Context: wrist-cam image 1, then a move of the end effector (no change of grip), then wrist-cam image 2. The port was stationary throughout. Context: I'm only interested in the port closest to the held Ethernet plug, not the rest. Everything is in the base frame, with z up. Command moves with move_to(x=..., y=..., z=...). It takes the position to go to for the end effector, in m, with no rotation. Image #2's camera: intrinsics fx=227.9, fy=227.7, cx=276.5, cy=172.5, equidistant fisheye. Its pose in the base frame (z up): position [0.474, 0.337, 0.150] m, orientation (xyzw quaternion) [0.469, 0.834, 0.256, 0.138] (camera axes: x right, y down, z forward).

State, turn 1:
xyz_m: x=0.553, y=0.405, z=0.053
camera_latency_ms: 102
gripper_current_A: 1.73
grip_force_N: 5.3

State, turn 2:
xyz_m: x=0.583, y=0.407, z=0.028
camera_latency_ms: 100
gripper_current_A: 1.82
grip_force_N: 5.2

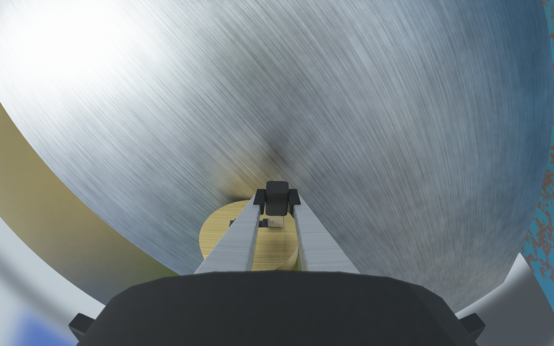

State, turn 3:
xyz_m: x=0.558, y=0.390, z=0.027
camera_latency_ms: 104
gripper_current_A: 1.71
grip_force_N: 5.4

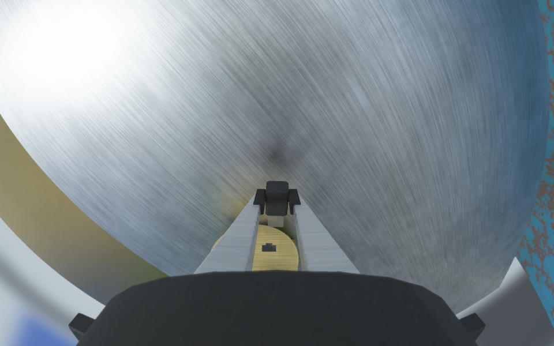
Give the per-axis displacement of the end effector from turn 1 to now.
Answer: x=0.005, y=-0.015, z=-0.026

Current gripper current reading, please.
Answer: 1.71 A
